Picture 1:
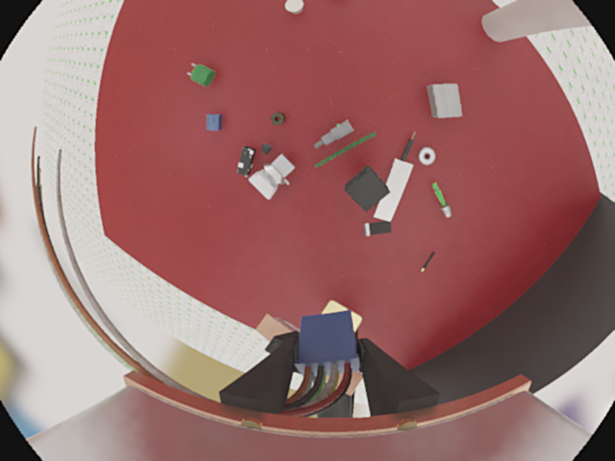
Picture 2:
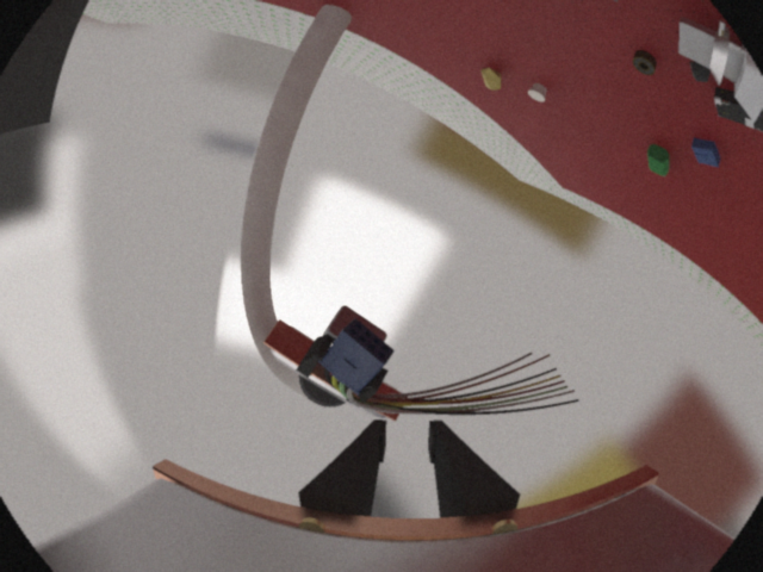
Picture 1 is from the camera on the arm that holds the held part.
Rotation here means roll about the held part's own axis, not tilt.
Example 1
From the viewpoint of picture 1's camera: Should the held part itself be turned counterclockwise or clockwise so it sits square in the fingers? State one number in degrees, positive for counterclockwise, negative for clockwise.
-12

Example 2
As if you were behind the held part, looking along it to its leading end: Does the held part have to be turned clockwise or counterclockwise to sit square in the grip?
clockwise
